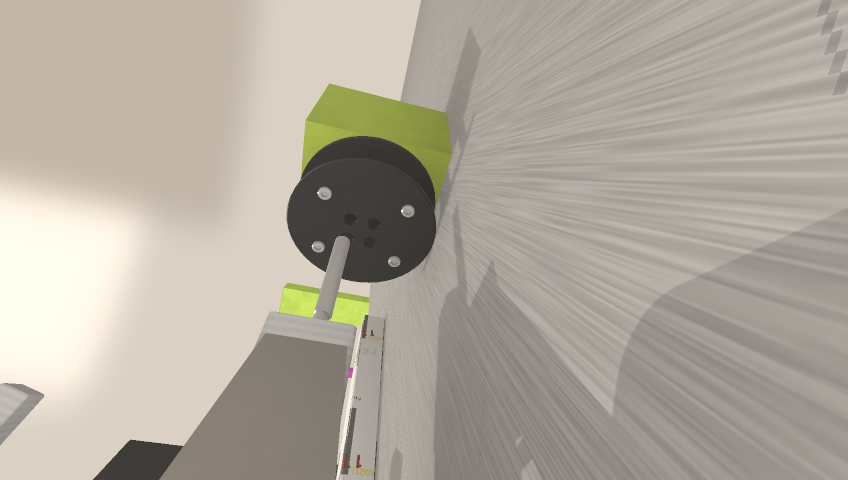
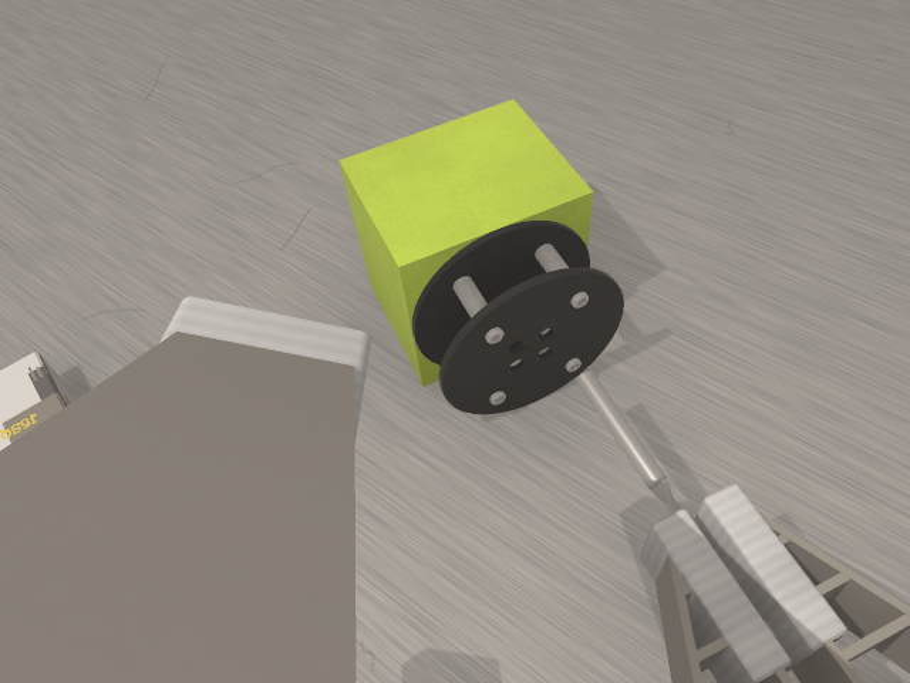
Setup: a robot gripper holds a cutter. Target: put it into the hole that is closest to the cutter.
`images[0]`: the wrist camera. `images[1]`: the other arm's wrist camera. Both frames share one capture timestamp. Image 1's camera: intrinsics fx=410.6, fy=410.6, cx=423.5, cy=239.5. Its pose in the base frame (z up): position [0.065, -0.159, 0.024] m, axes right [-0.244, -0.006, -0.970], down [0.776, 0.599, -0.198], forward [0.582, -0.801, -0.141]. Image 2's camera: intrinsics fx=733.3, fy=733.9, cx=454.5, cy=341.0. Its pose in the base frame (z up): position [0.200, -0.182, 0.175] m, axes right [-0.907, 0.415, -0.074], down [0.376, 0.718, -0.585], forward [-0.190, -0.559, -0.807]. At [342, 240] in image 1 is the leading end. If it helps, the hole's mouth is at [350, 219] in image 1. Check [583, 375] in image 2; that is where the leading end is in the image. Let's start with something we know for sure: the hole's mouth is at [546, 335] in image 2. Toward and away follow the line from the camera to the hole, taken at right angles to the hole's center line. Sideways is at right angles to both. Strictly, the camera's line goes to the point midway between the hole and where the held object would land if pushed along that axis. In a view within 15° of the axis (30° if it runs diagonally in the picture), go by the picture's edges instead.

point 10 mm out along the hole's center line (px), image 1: [345, 236]
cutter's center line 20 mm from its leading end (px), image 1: [330, 286]
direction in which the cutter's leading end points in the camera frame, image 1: [0.01, -0.60, 0.80]
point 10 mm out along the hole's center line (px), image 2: [566, 365]
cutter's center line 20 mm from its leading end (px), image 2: [631, 444]
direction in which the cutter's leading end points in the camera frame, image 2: [-0.41, -0.72, 0.56]
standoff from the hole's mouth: 14.5 mm
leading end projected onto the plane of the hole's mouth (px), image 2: [553, 331]
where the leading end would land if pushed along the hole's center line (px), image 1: [350, 214]
